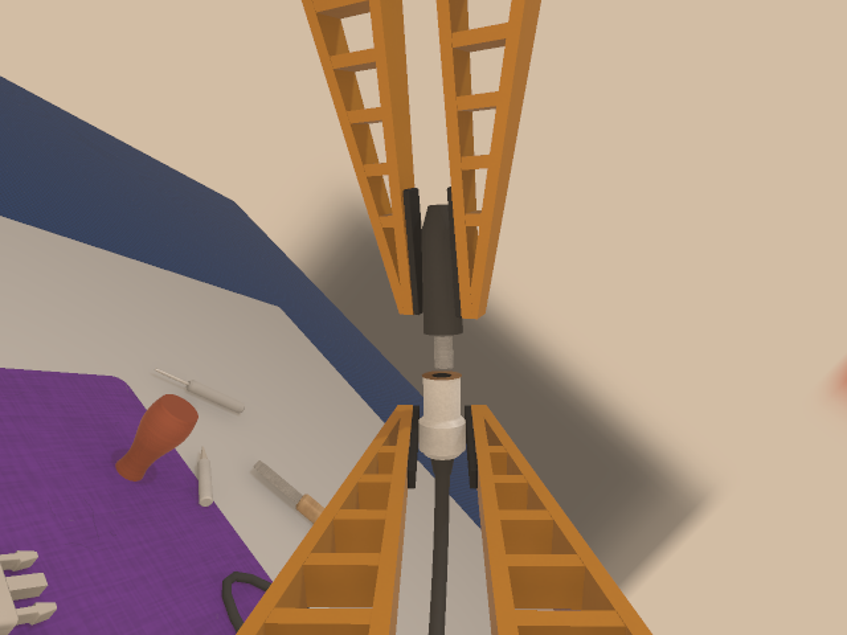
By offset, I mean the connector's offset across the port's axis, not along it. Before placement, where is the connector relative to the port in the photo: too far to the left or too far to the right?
It's too far to the right.
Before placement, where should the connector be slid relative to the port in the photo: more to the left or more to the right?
It should be slid more to the left.
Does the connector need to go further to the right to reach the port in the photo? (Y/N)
N
